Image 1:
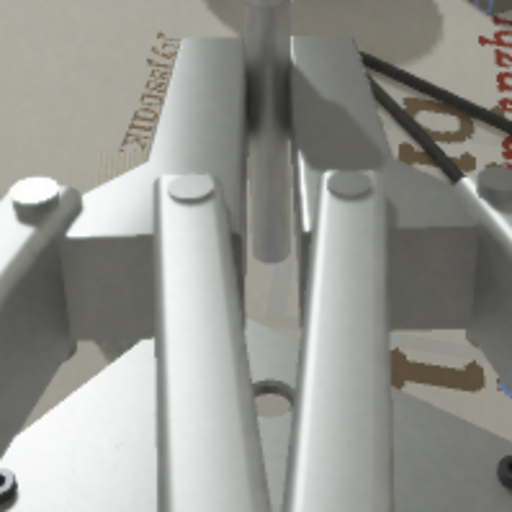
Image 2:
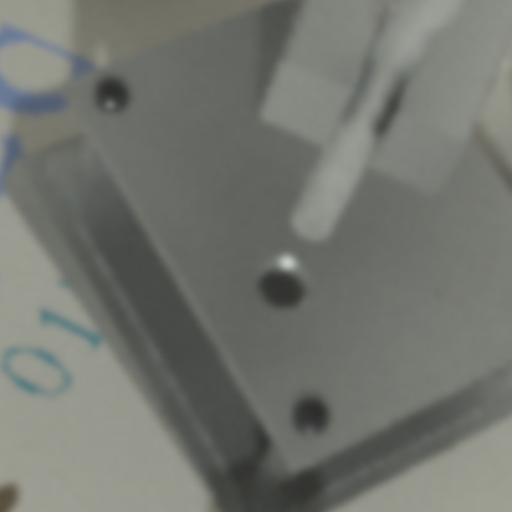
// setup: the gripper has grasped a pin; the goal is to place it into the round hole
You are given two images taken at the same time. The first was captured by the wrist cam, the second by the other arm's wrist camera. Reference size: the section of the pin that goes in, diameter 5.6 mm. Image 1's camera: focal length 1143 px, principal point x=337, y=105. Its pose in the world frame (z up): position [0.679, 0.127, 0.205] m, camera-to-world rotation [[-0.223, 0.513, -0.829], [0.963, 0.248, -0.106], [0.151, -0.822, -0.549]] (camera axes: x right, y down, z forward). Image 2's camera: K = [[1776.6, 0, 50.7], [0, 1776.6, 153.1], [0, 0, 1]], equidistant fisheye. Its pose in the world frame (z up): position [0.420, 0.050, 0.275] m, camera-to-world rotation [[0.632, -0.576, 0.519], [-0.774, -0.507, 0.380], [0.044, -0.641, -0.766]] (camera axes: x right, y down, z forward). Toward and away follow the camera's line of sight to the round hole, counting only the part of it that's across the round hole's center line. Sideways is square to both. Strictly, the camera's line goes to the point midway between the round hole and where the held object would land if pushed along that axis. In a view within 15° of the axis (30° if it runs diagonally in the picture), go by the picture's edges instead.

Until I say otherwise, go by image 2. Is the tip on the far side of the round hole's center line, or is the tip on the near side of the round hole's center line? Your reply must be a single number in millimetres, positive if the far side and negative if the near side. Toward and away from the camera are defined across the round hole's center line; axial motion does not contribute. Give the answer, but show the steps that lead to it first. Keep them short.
Image 2: tip at x=311, y=222, round hole at x=283, y=284
Image 1: tip at x=271, y=250, round hole at x=269, y=398
Let g be the gap along the axis, d the offset away from image 2's camera, and s the offset to the right in image 2
s ≈ -0.5 mm
In image 2 it looks 8.8 mm out along the axis: 0.51 g + 0.86 d = 8.8
In image 1 it looks 20.6 mm out along the axis: 0.74 g - 0.67 d + 0.05 s = 20.6
Solving: g = 24.2 mm, d = -4.1 mm
Answer: -4.1
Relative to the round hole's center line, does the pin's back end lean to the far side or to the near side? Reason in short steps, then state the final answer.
If it were straight, the pin would be seen about 33° from end-on
It's seen about 40° from end-on
Its back end leans 40 - 33 = 7° to the far side, so its tip points to the near side
Answer: Far side
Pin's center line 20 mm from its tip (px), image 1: x=269, y=139
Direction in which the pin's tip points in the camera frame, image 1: [-0.02, 0.82, 0.58]
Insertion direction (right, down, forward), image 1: [-0.01, 0.88, 0.47]
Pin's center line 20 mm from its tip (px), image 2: x=359, y=126
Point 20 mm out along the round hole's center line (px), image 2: x=319, y=216
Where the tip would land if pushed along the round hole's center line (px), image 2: x=268, y=304
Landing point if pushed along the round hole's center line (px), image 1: x=274, y=379
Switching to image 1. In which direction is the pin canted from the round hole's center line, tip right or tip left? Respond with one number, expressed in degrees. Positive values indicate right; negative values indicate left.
0
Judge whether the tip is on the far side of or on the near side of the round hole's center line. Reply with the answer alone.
Far side
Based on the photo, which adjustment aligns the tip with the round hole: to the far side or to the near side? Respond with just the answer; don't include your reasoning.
Near side
